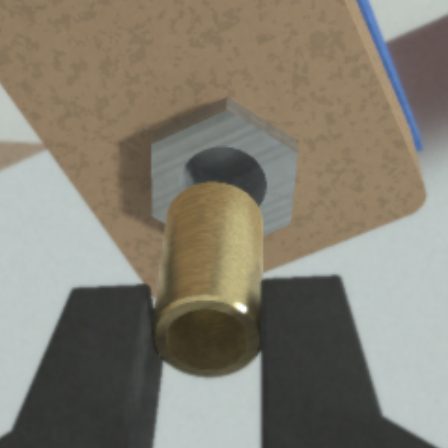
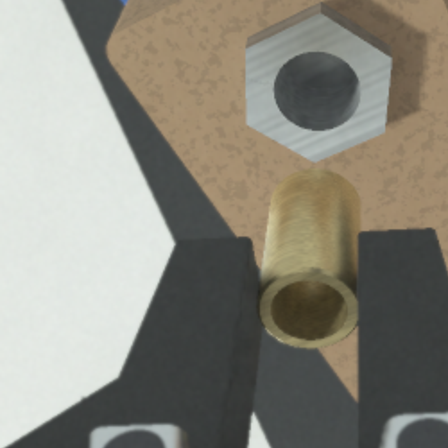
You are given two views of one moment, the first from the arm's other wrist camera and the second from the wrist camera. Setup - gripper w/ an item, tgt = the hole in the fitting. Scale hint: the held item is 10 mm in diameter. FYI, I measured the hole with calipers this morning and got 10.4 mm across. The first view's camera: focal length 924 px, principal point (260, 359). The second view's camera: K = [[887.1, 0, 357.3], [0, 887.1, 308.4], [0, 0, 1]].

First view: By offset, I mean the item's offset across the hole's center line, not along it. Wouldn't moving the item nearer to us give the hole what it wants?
No
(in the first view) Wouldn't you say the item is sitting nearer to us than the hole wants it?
Yes
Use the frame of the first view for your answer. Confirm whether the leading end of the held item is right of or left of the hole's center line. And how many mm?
left, 0.7 mm
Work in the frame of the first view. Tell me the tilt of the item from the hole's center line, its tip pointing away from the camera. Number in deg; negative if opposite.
-2
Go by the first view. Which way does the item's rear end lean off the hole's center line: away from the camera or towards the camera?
away
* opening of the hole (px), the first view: (223, 185)
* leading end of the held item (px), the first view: (214, 223)
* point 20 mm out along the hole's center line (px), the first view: (217, 287)
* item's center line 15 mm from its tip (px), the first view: (208, 320)
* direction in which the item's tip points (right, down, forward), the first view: [0.00, -0.69, 0.72]
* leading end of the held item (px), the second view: (315, 208)
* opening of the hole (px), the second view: (317, 92)
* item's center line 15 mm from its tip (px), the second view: (310, 293)
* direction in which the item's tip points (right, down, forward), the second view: [0.00, -0.64, 0.77]
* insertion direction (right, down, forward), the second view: [0.00, -0.67, 0.75]
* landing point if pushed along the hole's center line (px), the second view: (320, 131)
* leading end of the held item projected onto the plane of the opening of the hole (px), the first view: (219, 145)
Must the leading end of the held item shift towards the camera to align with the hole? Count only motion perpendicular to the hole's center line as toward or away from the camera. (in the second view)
yes
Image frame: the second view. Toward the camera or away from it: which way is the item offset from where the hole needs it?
Away
